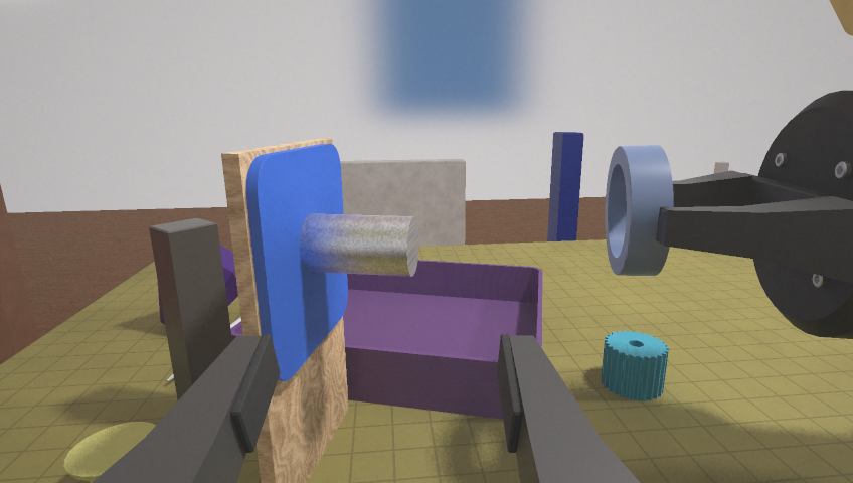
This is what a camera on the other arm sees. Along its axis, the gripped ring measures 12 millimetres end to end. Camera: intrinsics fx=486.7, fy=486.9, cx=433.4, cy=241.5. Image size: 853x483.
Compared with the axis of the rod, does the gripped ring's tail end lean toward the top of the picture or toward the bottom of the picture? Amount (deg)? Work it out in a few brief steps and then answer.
Leading end at [616, 211]
10 mm back along its center line: [646, 210]
If it were straight, that would be at [646, 211]
The difference has a component of 0.9 px toward the top of the picture
At about 2.93 px/mm, that's 0.9 / 2.93 = 0.3 mm
Its tail end leans asin(0.3 / 10) = 2° that way, so its leading end points toward the bottom of the picture
Final answer: 2 degrees up
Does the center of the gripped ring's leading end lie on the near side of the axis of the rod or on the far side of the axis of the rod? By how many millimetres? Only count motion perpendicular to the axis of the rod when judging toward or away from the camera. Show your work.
Leading end at [616, 211], rod at [413, 246]
Gap along the axis ≈ 68.4 mm
Pushed straight on, it lands at [421, 206]
Its miss has a component of 7.1 px to the far side
Scale that way ≈ 0.54 px/mm
Offset = 7.1 / 0.54 = 13.1 mm
Final answer: 13.1 mm to the far side
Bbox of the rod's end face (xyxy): [407, 216, 419, 276]
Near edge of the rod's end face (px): [407, 247]
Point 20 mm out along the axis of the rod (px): [471, 248]
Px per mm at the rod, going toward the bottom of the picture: 2.9
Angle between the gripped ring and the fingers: 2 degrees
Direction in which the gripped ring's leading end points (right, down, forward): [-0.99, 0.00, 0.17]
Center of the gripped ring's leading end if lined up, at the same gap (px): [622, 254]
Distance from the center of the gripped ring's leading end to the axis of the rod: 19.5 mm
